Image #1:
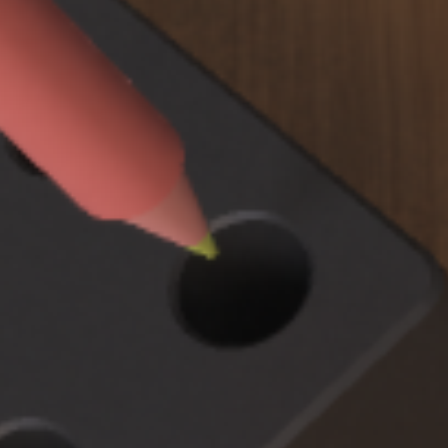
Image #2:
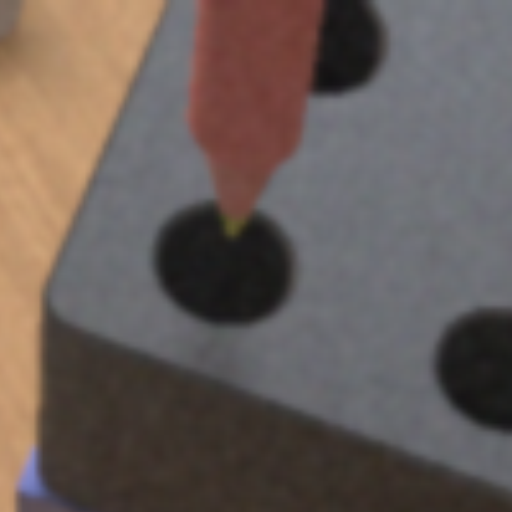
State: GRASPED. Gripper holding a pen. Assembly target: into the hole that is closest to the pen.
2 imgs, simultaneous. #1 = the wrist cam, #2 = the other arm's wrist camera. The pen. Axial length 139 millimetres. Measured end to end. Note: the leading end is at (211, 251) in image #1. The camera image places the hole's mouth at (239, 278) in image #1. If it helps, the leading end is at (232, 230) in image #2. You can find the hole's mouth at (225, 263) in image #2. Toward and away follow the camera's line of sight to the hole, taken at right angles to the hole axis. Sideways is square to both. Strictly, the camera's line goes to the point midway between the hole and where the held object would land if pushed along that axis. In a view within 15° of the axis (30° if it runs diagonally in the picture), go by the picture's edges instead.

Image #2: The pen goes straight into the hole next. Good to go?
Yes. It's lined up and straight, so guide it straight in.
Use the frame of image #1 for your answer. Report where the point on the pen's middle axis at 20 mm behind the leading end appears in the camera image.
(101, 141)
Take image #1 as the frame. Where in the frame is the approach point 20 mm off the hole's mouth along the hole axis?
(132, 172)
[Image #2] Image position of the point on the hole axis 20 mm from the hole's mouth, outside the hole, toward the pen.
(242, 126)
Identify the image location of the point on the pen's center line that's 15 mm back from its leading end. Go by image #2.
(245, 126)
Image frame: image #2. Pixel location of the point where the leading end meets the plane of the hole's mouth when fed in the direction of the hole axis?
(228, 264)
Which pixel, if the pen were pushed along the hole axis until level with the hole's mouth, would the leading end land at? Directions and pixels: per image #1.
(237, 277)
